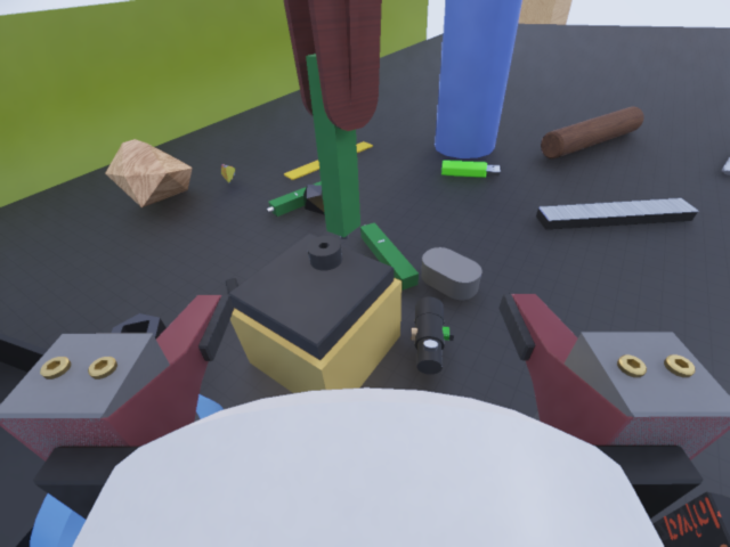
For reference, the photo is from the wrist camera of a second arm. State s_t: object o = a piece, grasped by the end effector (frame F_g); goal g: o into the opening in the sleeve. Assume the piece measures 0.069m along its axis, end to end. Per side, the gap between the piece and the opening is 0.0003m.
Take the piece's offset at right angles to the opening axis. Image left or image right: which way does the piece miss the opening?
Image right
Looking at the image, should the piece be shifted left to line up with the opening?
Yes
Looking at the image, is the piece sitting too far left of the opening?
No
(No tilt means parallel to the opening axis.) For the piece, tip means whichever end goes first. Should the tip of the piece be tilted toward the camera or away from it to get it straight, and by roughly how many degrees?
Away from the camera, 3°
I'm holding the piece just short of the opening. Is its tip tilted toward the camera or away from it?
Toward the camera.
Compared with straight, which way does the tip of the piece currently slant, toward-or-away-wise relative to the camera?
Toward the camera
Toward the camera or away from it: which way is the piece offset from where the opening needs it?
Toward
